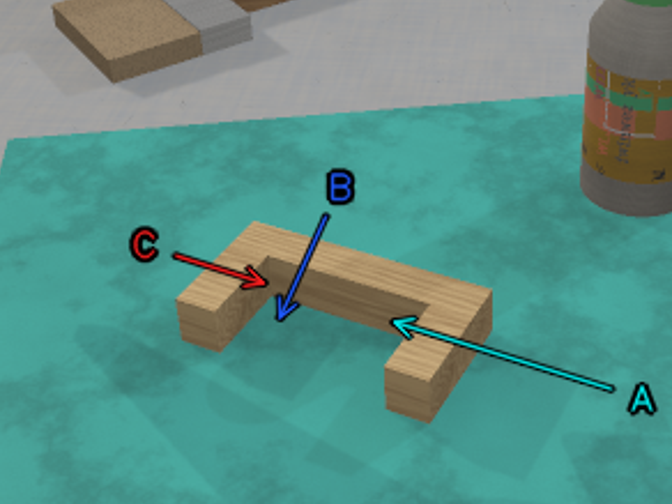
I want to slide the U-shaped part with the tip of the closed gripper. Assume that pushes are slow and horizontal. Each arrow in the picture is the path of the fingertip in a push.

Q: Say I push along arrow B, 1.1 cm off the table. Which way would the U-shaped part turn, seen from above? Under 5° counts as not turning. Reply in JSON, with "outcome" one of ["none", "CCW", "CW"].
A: {"outcome": "CCW"}
